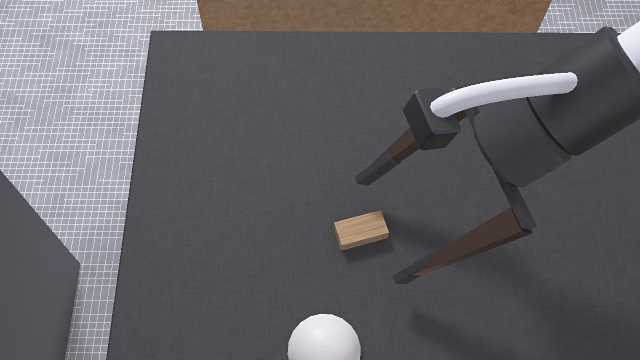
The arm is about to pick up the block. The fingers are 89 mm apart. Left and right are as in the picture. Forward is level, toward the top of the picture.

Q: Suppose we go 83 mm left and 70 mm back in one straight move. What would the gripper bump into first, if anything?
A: The dome
